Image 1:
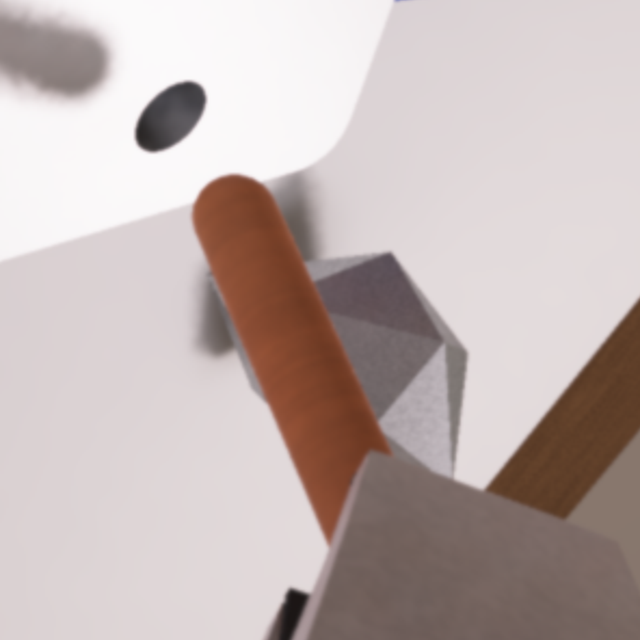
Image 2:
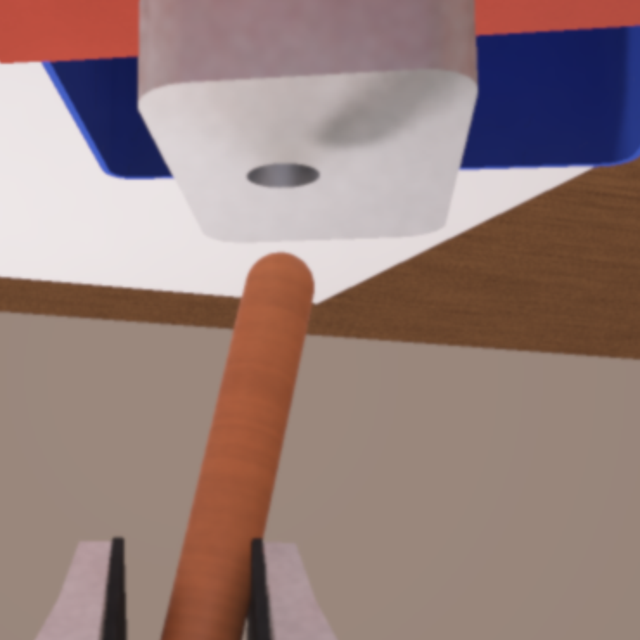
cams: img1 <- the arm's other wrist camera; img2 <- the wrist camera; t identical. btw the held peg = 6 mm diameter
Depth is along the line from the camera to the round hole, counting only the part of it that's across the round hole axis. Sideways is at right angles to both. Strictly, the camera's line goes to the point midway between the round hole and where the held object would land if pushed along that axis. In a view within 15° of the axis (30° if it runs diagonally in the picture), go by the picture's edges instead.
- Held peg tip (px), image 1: [220, 183]
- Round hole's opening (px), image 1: [171, 117]
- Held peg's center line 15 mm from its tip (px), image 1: [297, 357]
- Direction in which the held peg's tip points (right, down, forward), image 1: [-0.42, -0.79, 0.44]
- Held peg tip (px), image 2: [286, 257]
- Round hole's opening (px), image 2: [283, 176]
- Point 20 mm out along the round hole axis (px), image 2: [284, 397]
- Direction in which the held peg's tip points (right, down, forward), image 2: [0.22, -0.90, 0.38]
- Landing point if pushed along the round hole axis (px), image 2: [285, 169]
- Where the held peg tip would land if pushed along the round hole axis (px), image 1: [153, 118]
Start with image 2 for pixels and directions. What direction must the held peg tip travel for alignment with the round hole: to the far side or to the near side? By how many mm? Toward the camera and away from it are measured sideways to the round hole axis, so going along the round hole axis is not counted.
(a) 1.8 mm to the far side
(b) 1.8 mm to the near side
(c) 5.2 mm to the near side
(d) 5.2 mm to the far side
a
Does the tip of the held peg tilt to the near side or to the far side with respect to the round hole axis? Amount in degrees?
14.9 deg to the far side
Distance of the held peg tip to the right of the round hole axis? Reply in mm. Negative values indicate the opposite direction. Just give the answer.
0.2
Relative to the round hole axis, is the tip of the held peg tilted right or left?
Right
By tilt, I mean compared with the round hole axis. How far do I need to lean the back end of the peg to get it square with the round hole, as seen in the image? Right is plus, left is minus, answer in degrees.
11.3°
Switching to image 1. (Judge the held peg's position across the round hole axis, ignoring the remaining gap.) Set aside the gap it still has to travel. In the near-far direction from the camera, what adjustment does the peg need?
Move it farther from the camera.
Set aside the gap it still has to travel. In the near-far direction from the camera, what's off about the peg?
It's too near the camera.
